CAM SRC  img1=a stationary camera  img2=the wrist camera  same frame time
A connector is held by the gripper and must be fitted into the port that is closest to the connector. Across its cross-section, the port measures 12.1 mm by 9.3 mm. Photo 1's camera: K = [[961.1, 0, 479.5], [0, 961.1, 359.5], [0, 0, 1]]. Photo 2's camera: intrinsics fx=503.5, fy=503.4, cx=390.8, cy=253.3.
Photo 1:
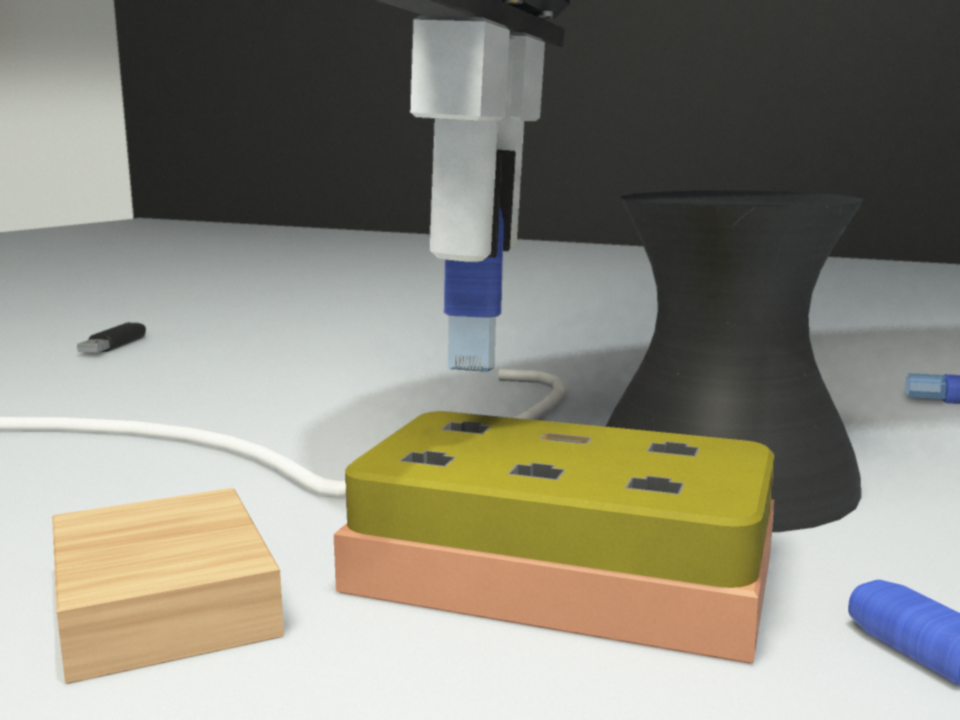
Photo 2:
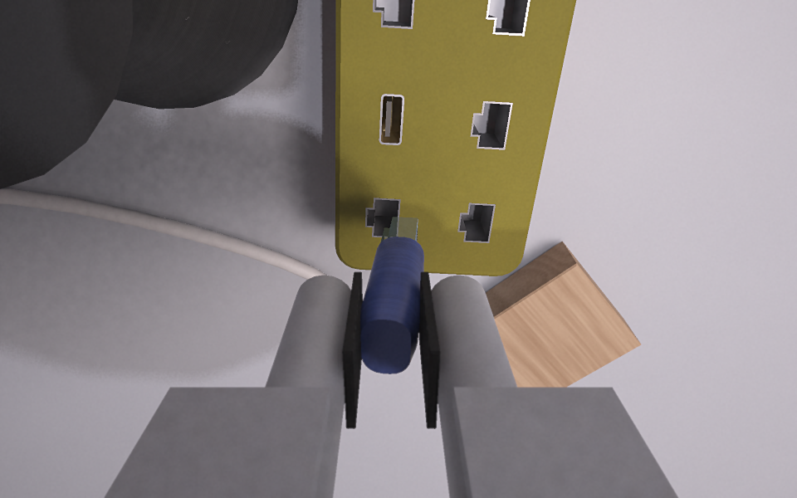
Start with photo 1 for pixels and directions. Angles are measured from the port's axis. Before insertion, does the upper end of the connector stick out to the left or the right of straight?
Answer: right
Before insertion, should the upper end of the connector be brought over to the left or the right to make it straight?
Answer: left
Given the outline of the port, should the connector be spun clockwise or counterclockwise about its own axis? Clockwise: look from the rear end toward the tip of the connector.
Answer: Clockwise
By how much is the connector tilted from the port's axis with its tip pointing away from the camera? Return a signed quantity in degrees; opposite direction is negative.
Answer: -5
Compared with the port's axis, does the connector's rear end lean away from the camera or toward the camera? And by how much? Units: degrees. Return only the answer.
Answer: Away, 5 degrees
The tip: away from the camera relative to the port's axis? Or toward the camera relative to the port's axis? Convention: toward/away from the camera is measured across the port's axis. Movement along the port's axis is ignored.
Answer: Toward
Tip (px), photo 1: (471, 368)
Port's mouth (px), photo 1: (466, 428)
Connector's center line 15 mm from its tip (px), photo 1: (472, 315)
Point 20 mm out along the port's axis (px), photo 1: (465, 360)
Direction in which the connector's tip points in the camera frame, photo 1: [-0.02, 0.99, 0.14]
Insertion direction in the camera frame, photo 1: [0.01, 0.97, 0.23]
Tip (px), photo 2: (405, 236)
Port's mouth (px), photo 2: (386, 218)
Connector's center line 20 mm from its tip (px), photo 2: (398, 275)
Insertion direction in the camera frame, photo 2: [0.00, -0.48, 0.88]
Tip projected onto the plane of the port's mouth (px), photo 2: (403, 208)
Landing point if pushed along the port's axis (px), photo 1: (471, 434)
